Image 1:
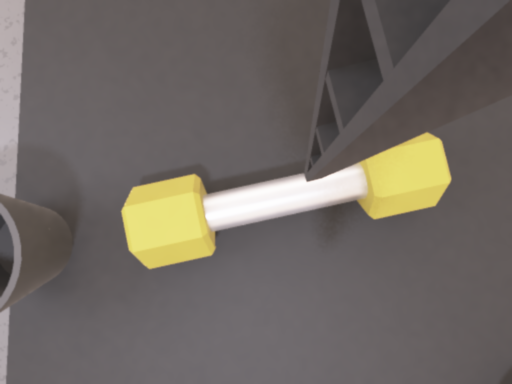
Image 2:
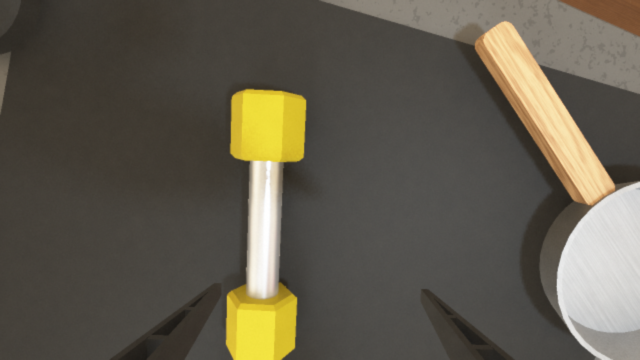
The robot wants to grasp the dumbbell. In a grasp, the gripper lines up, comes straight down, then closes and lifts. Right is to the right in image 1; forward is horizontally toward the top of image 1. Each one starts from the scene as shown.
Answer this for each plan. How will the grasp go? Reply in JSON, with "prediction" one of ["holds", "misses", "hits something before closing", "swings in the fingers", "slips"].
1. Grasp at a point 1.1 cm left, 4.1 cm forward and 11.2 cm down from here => {"prediction": "holds"}
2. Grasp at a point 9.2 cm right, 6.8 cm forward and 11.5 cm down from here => {"prediction": "misses"}
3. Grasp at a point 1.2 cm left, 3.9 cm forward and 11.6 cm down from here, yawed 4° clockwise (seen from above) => {"prediction": "holds"}
